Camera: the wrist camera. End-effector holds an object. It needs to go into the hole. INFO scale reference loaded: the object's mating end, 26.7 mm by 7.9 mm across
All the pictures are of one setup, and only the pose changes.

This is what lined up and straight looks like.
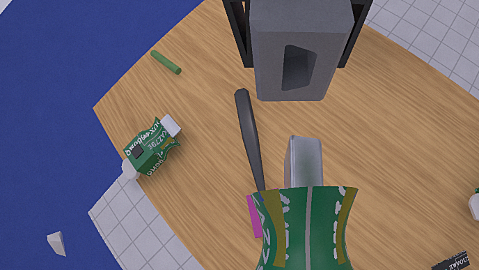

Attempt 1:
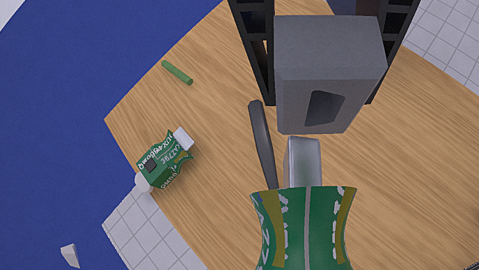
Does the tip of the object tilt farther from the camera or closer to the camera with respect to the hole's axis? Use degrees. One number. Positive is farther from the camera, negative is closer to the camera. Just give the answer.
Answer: 0.0
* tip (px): (299, 148)

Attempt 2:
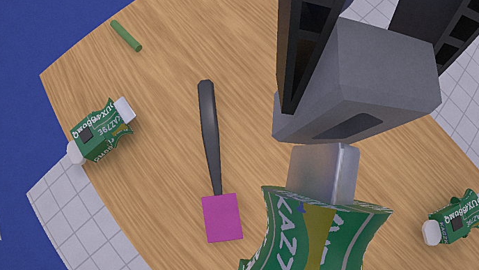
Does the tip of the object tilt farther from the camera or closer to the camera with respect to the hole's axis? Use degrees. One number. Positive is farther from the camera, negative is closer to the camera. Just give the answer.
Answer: -4.6
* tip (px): (326, 147)

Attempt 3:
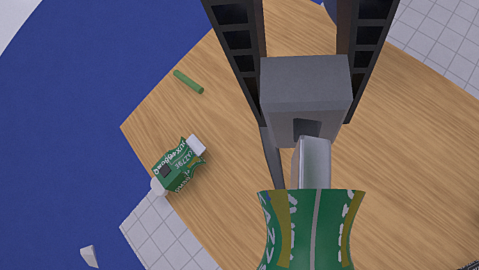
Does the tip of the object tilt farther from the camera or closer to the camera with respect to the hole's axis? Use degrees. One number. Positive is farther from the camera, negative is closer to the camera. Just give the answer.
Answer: -0.7
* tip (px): (309, 147)
